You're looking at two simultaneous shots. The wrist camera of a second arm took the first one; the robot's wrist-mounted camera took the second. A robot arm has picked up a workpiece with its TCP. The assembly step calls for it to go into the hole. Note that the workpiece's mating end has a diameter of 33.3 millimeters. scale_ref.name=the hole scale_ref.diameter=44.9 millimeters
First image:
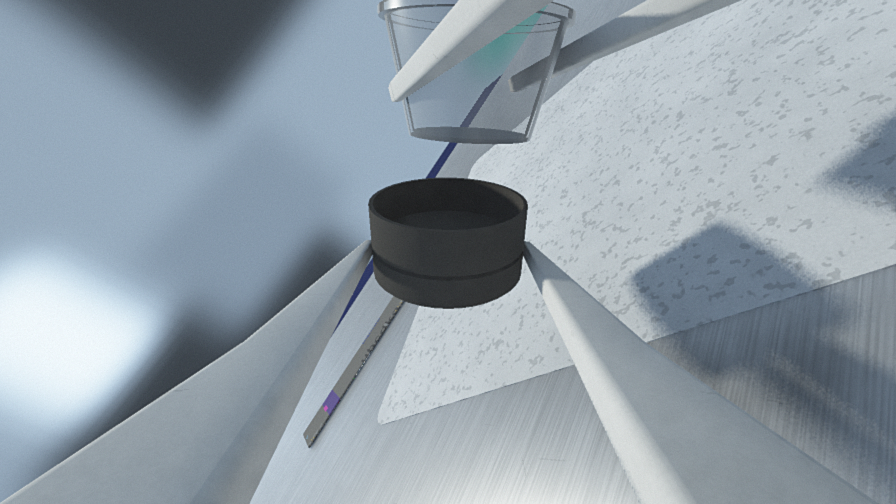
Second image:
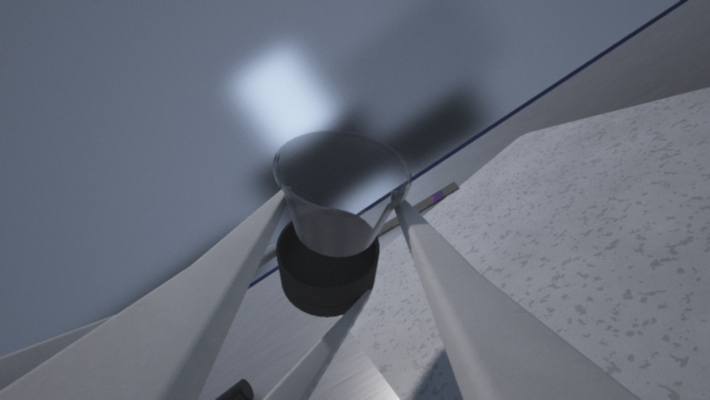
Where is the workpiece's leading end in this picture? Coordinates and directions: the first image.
[469, 136]
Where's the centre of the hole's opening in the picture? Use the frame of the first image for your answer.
[448, 200]
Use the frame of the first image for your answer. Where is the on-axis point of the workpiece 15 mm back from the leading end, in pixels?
[472, 77]
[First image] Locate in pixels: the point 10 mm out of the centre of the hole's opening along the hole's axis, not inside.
[448, 167]
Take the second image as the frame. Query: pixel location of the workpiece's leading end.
[336, 225]
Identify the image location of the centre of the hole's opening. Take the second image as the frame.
[328, 245]
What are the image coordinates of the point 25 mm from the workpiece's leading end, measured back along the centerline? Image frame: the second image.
[342, 176]
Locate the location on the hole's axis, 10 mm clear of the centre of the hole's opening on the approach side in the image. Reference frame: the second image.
[328, 230]
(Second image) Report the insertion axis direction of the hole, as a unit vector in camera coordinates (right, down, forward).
[-0.06, 0.71, 0.70]
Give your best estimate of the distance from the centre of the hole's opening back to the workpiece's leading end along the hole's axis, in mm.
19 mm
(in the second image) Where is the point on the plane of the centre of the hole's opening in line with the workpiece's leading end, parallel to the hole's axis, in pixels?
[335, 253]
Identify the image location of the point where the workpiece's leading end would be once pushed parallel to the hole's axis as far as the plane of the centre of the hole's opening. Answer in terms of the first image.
[467, 202]
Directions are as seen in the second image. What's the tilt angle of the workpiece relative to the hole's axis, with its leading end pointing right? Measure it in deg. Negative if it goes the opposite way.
-5
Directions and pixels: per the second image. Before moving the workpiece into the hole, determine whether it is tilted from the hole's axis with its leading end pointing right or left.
left
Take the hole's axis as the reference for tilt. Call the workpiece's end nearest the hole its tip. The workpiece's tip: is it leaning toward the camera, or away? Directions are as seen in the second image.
toward
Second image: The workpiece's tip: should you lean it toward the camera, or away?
away
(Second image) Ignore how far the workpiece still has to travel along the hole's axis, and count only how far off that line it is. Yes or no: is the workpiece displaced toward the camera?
Yes
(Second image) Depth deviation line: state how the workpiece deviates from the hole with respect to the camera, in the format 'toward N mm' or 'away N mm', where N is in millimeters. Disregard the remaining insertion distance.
toward 5 mm
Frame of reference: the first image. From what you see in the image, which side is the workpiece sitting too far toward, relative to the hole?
The right
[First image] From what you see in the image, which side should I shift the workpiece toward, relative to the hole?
The left
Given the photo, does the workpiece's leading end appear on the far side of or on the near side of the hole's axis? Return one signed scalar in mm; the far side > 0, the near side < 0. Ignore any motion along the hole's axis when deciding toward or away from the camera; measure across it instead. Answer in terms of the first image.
-2
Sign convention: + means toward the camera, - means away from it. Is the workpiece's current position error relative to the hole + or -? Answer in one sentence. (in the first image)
The error is +.
